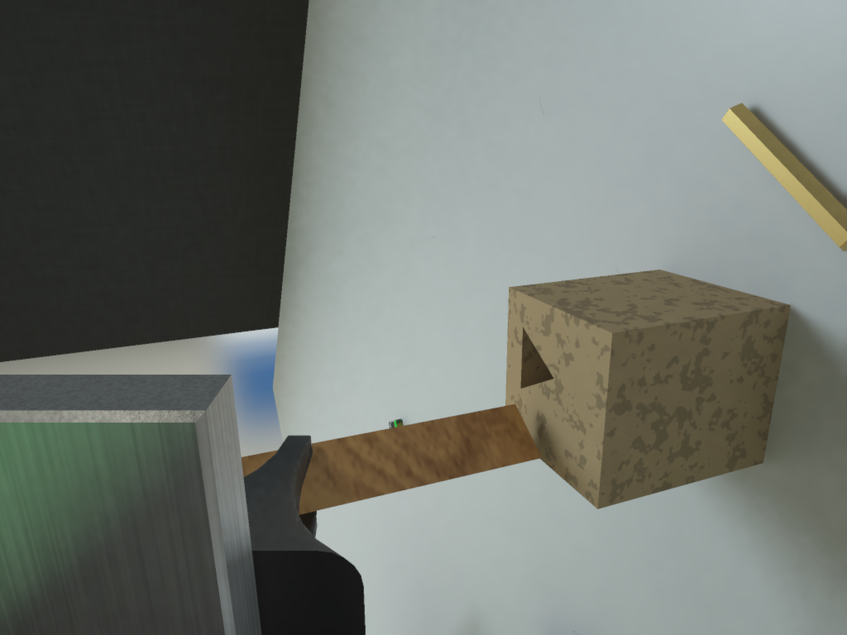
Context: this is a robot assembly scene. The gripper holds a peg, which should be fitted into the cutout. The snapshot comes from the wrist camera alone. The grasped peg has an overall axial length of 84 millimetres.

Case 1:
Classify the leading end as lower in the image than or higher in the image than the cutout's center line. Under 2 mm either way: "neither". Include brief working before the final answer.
Leading end at (522, 439), cutout at (531, 364)
Gap along the axis ≈ 3.9 mm
Pushed straight in, it lands at (538, 436)
Its miss has a component of 71.5 px down in the image
Scale that way ≈ 4.71 px/mm
Offset = 71.5 / 4.71 = 15.2 mm
=> lower

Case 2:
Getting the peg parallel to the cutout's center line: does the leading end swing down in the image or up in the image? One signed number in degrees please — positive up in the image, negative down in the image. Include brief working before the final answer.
Leading end at (522, 439)
30 mm back along its center line: (389, 468)
If it were straight, that would be at (389, 468)
The difference has a component of 0.0 px down in the image
At about 5.2 px/mm, that's 0.0 / 5.2 = 0.0 mm
Its rear end leans asin(0.0 / 30) = 0° that way
=> 0

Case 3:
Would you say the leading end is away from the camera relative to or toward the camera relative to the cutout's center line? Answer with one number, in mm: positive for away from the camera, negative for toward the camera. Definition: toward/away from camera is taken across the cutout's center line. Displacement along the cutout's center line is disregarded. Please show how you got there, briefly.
Leading end at (522, 439), cutout at (531, 364)
Gap along the axis ≈ 3.9 mm
Pushed straight in, it lands at (538, 436)
Its miss has a component of 9.2 px away from the camera
Scale that way ≈ 2.32 px/mm
Offset = 9.2 / 2.32 = 4.0 mm
=> 4.0
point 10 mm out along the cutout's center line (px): (490, 371)
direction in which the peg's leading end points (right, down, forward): [0.93, -0.12, 0.35]
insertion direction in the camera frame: [0.93, -0.12, 0.35]
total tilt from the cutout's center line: 0°
